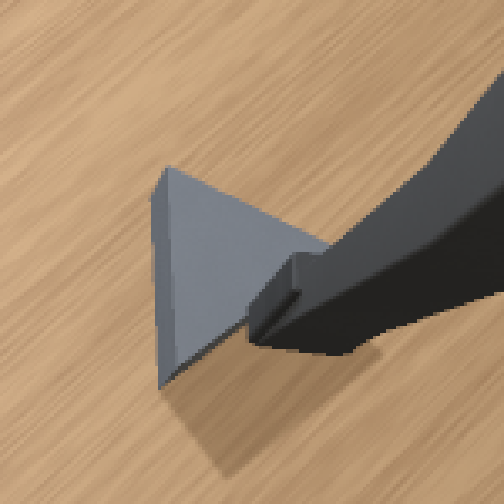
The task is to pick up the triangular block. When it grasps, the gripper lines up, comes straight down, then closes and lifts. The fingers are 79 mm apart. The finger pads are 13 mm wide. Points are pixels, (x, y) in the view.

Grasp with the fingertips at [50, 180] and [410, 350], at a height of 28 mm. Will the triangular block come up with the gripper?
No
